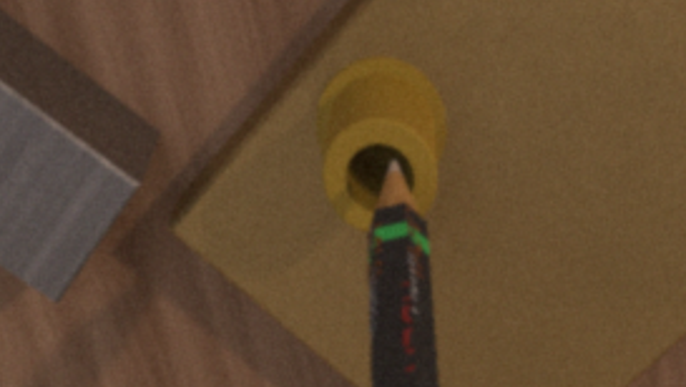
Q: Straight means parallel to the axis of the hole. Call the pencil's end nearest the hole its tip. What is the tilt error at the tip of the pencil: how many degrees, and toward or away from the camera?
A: 11° toward the camera

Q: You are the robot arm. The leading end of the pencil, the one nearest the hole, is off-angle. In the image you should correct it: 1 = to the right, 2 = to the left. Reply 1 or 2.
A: 1

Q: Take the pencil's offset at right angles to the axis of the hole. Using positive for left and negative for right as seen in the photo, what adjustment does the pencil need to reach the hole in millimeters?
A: +2.1 mm

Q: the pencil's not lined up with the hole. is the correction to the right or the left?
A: to the left

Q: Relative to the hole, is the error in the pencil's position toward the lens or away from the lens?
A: Toward the lens

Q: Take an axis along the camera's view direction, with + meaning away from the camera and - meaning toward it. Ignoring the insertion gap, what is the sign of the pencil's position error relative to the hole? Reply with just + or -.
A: -
